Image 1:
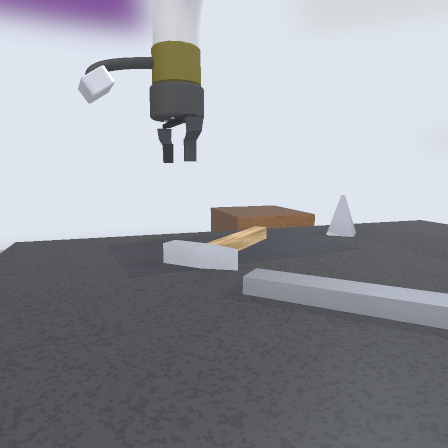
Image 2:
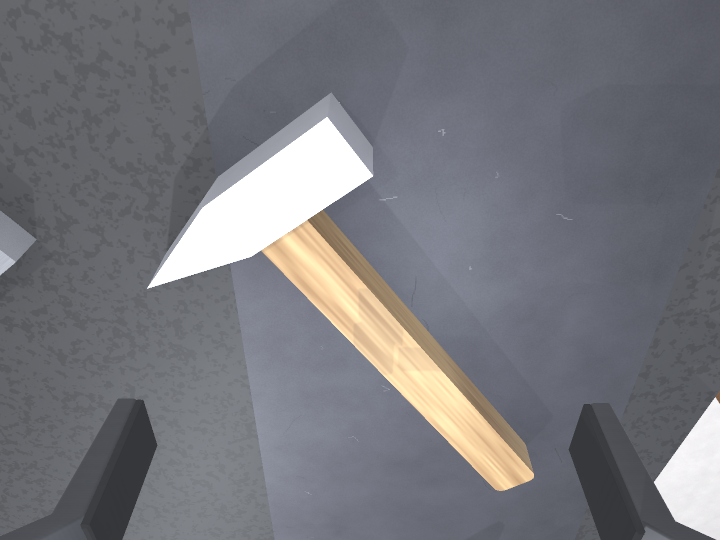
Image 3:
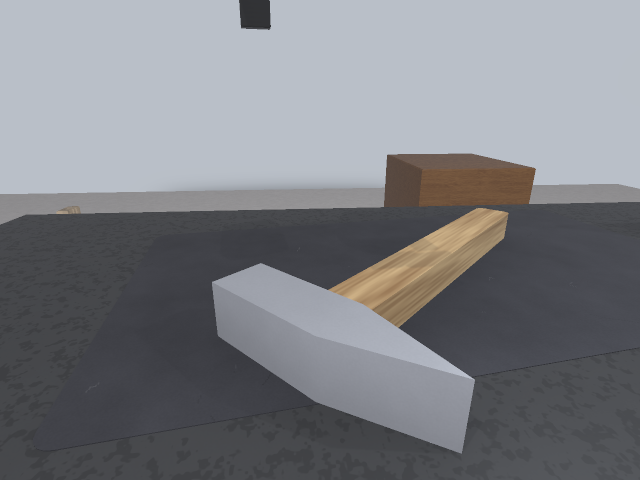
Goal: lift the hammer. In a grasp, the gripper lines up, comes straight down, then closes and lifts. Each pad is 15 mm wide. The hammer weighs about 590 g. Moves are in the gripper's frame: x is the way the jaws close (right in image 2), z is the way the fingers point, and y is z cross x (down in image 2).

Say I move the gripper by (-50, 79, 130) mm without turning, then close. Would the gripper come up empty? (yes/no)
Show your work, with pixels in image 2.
Open fingertips: (167, 318) and (355, 320)
Their height above the table: 9 mm
Way in: a finger hits the hammer at (355, 347).
Answer: yes

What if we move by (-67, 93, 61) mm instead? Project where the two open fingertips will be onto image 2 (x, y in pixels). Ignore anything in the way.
(80, 455) and (309, 457)

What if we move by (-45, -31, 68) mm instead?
(45, 159) and (366, 161)
